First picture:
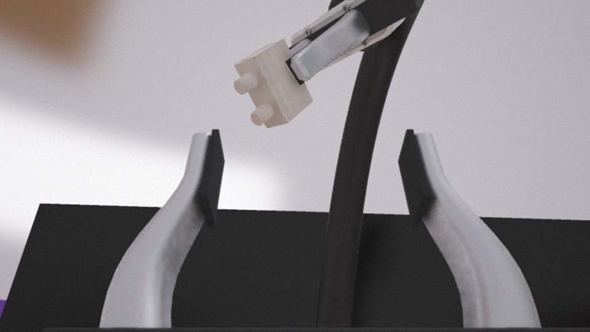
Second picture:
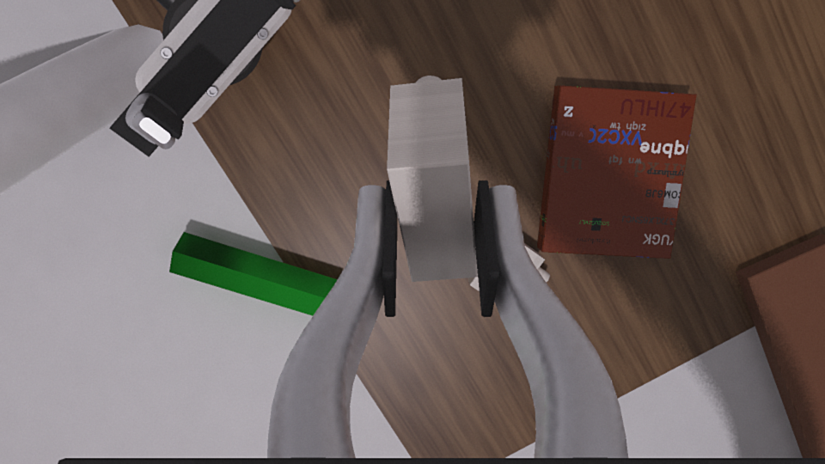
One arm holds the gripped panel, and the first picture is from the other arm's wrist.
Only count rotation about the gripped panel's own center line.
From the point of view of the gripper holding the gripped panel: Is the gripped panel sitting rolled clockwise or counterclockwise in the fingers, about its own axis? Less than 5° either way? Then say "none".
counterclockwise
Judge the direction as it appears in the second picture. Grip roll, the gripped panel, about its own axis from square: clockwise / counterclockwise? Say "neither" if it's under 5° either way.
counterclockwise
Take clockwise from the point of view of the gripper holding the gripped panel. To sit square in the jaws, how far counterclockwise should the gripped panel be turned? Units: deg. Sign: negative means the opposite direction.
-7
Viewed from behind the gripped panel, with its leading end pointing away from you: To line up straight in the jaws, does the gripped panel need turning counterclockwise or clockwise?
clockwise
